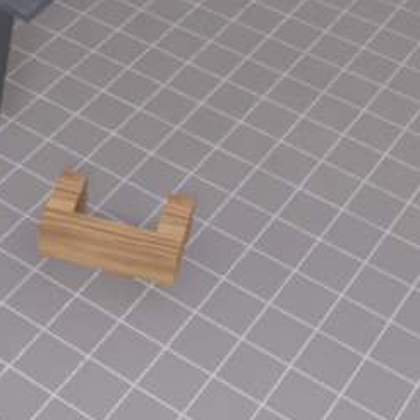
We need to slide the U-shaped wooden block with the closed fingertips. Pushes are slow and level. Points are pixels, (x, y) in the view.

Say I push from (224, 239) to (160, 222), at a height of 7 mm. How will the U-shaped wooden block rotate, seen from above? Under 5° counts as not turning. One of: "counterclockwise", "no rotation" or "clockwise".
counterclockwise
